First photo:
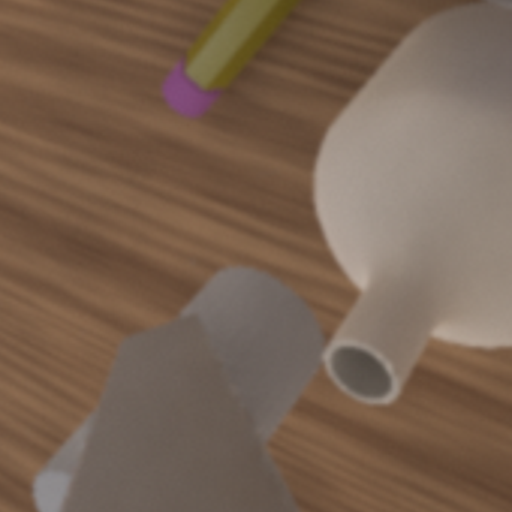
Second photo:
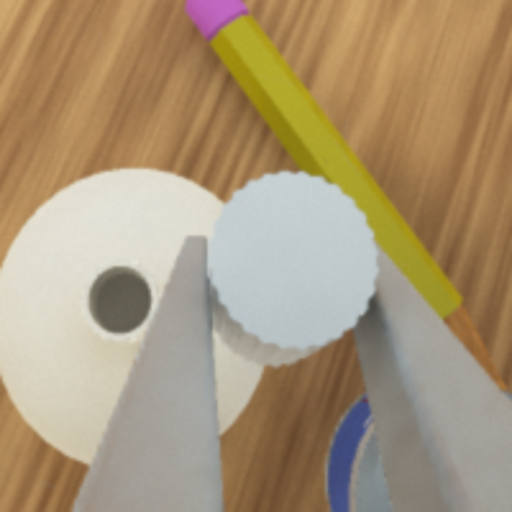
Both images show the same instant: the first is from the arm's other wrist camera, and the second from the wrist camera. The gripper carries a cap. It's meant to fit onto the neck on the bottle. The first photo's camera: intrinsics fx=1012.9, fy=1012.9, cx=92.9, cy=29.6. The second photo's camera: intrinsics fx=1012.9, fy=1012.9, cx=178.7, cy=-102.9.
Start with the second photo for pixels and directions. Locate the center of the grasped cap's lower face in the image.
[269, 295]
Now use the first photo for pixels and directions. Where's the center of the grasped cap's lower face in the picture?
[265, 321]
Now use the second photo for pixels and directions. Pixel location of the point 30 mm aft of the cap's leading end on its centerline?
[291, 259]
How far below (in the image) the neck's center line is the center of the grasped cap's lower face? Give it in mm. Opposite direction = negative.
0.2
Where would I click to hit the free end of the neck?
[119, 299]
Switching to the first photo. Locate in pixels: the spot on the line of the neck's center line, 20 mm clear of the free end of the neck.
[291, 487]
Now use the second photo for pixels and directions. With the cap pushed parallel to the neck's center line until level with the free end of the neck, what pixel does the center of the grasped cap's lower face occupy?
[261, 301]
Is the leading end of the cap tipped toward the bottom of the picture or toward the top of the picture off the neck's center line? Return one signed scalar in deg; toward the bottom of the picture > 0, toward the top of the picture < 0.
3
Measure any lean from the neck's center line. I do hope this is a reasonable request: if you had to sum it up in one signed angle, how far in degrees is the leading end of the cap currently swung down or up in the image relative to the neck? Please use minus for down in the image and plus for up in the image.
-3°
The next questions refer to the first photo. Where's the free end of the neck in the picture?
[360, 372]
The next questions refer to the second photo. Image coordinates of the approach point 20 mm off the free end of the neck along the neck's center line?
[110, 290]
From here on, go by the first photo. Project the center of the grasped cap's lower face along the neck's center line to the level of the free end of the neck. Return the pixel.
[316, 251]
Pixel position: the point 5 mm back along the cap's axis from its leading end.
[242, 350]
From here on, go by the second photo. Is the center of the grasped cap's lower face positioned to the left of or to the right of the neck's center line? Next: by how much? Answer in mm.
Right, 18.4 mm
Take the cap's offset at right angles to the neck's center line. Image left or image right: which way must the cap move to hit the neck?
Image left
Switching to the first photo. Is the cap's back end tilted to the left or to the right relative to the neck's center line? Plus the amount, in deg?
Left, 2°
